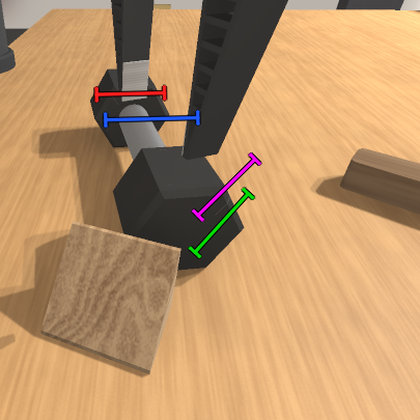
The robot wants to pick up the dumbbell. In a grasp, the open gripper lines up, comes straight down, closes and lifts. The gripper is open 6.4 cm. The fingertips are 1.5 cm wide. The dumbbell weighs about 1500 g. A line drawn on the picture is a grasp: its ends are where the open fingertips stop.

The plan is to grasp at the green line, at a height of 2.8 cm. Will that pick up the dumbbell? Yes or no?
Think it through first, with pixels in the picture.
Open fingertips: (194, 252) and (248, 193)
Way in: clear.
The fingers overlap it by 2.7 cm from their tips.
They meet a corner or a slope.
That's too steep for friction to hold.
Answer: No
